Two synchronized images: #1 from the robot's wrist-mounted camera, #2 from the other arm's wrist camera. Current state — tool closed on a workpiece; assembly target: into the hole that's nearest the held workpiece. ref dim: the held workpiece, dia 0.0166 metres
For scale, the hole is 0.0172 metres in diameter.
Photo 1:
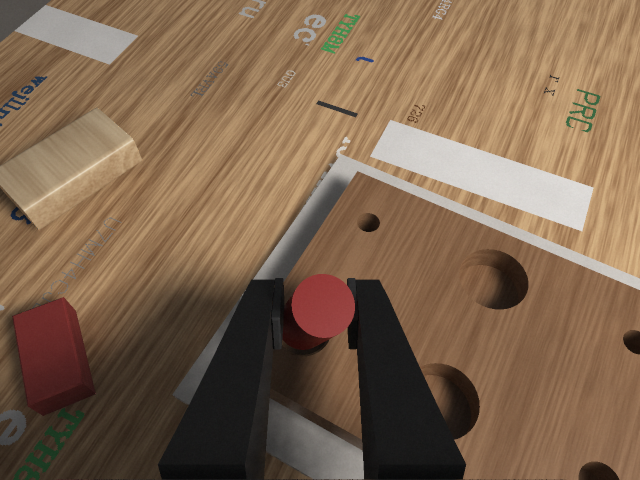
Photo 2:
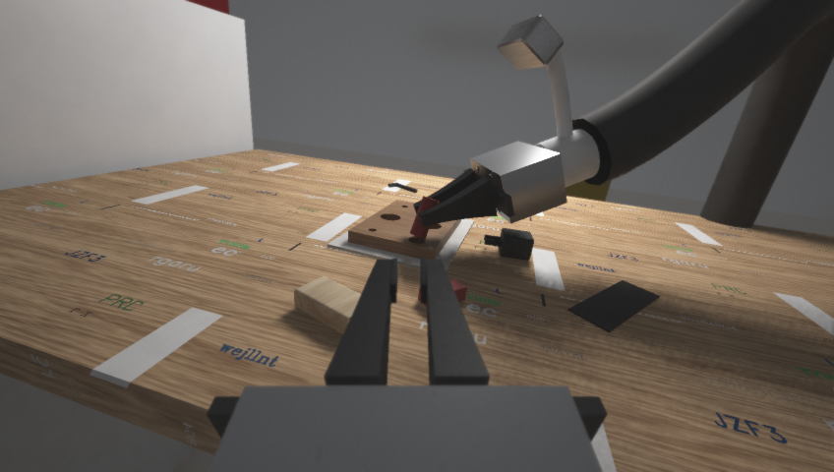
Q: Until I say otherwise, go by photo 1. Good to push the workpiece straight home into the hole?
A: Not yet. Tilt the workpiece's top 8° left and 17° away from the camera, pivoting on its tip. Then slide it straight in.
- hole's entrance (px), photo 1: (303, 329)
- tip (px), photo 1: (302, 323)
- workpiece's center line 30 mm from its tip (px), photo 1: (318, 310)
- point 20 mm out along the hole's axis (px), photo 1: (301, 302)
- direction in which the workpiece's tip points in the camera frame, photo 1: [-0.17, 0.27, 0.95]
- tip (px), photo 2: (417, 235)
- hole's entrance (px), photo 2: (417, 239)
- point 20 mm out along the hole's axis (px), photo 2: (419, 220)
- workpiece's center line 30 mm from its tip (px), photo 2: (428, 207)
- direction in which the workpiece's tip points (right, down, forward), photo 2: [-0.34, 0.93, 0.14]
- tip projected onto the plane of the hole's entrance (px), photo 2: (417, 239)
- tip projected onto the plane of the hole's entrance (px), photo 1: (303, 329)
